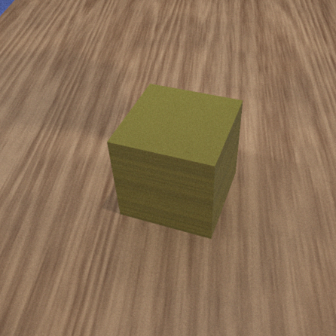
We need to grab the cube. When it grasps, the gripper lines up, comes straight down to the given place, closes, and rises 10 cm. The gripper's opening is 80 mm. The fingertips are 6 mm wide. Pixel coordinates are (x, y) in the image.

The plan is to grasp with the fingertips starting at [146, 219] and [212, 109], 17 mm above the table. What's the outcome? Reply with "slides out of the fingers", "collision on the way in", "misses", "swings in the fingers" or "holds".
holds
